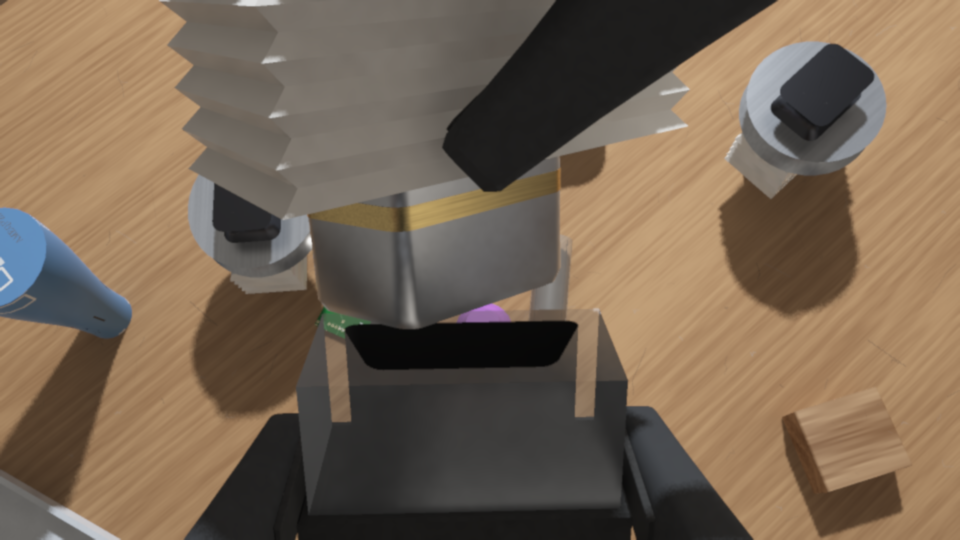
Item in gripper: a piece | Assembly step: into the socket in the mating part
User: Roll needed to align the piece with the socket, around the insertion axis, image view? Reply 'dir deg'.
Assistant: cw 35.2
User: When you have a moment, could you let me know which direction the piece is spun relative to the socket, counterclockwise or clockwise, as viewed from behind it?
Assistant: Counterclockwise
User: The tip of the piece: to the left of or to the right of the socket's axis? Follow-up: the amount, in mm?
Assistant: left, 0.3 mm
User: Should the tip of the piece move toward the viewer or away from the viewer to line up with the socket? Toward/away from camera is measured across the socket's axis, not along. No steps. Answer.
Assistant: away
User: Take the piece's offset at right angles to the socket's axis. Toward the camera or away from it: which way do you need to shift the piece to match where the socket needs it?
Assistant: Away
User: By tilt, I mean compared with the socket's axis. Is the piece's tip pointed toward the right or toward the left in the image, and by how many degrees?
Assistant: Toward the right, 1.9°
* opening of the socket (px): (461, 344)
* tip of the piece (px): (458, 288)
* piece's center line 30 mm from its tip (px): (446, 62)
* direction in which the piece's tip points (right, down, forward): [0.04, 0.93, 0.35]
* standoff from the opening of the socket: 10.9 mm
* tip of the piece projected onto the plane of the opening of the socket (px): (460, 360)
